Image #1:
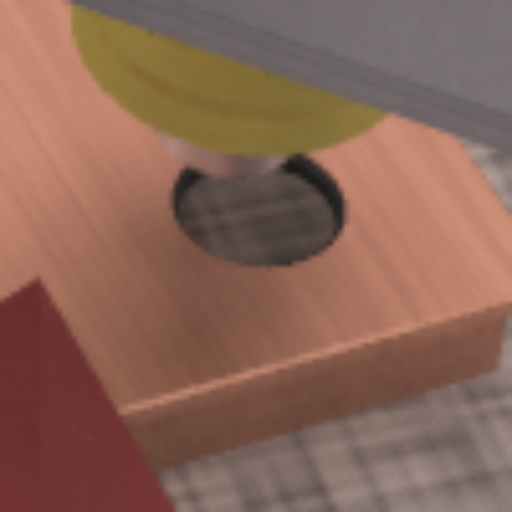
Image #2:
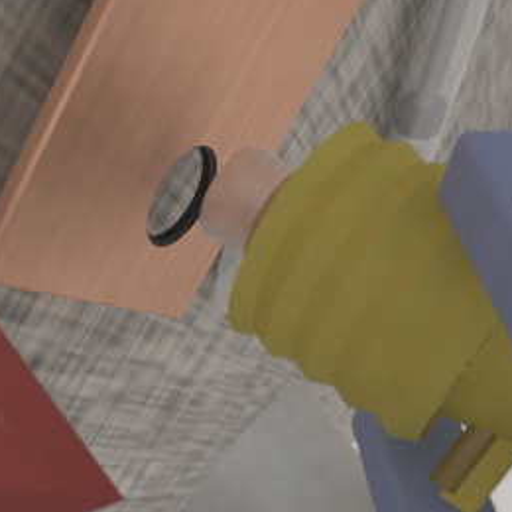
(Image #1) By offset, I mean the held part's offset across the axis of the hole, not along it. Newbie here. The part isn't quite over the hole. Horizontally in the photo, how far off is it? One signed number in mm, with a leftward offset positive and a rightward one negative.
+3.6 mm
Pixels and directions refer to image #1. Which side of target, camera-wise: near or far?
Far.
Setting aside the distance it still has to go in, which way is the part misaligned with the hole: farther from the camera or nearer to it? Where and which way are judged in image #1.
Farther
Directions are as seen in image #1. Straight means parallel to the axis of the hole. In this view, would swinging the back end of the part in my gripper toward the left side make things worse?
No
